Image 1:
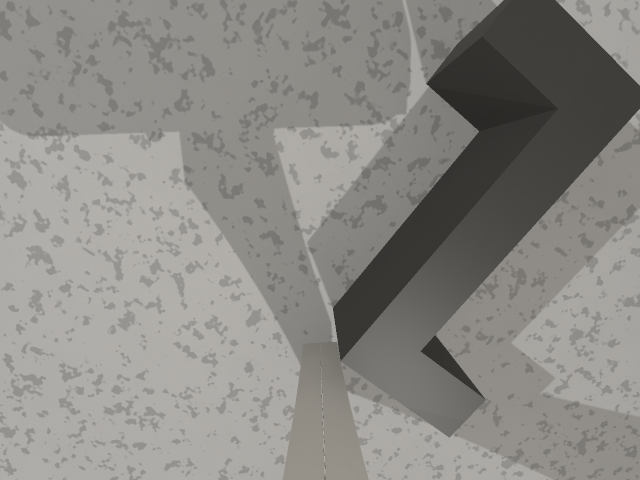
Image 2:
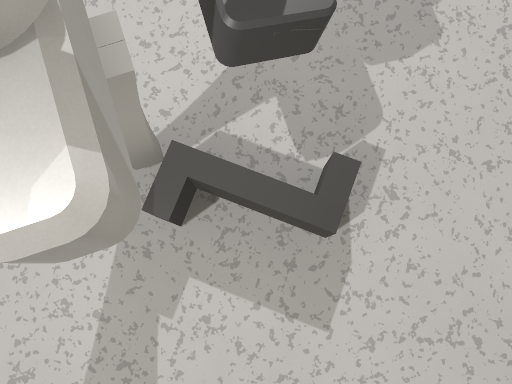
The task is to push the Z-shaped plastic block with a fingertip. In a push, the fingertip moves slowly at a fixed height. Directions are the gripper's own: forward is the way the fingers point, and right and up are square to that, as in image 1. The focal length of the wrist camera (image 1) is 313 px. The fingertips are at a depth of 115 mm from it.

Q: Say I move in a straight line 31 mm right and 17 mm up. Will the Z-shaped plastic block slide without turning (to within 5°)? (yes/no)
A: no
